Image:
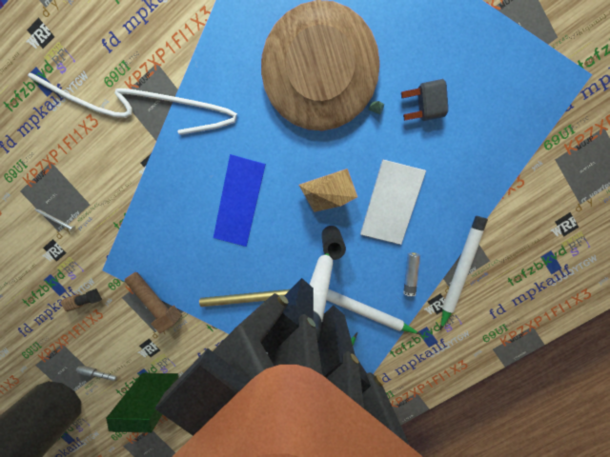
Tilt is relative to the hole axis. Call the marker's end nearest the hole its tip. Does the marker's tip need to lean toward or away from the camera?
It needs to lean toward the camera.

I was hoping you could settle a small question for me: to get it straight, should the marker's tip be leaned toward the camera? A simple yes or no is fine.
Yes

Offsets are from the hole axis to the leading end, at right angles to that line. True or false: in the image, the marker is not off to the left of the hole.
False

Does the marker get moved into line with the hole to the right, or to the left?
right

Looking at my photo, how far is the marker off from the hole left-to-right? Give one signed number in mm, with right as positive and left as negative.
-7.4 mm

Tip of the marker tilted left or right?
Right

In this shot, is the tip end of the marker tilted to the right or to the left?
It's tilted to the right.
